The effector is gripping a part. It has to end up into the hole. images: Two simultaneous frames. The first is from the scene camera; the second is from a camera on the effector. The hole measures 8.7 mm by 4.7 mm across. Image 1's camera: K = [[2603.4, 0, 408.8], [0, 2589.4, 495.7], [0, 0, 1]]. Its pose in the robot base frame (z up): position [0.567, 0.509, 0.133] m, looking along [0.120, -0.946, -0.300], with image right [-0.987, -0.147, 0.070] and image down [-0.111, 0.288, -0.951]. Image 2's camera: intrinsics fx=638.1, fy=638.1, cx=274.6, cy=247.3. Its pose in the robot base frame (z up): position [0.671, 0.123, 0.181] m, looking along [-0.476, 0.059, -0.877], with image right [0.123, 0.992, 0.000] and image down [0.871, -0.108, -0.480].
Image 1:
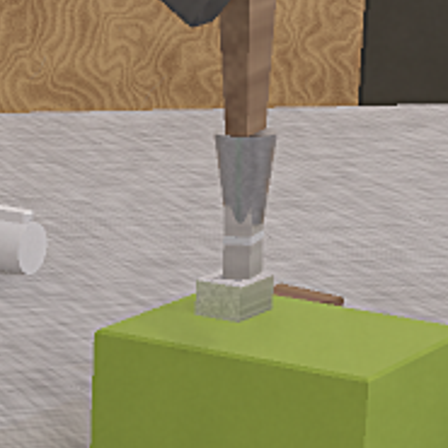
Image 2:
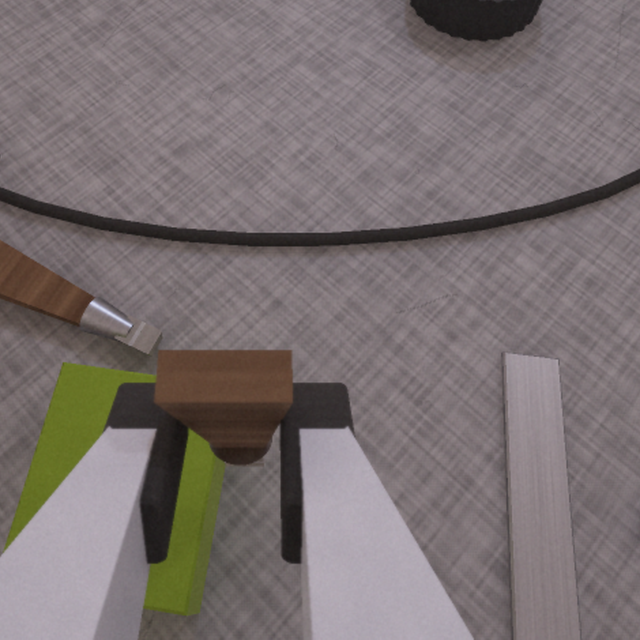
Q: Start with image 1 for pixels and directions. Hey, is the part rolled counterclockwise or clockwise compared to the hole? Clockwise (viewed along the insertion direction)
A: counterclockwise
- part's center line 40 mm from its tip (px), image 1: [247, 16]
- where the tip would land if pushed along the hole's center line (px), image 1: [240, 329]
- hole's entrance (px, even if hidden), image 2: [75, 529]
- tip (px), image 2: [245, 456]
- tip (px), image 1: [243, 275]
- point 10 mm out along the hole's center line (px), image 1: [238, 217]
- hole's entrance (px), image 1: [235, 275]
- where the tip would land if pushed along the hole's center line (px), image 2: [247, 464]
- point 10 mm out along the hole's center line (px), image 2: [61, 525]

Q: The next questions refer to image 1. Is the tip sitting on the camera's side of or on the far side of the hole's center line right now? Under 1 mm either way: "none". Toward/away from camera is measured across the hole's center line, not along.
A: camera's side

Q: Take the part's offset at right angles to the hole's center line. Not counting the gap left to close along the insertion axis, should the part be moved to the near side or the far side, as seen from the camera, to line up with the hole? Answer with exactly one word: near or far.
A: far

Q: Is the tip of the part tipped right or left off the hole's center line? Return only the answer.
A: right

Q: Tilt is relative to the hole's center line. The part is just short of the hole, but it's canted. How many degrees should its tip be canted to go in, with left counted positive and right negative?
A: +2°
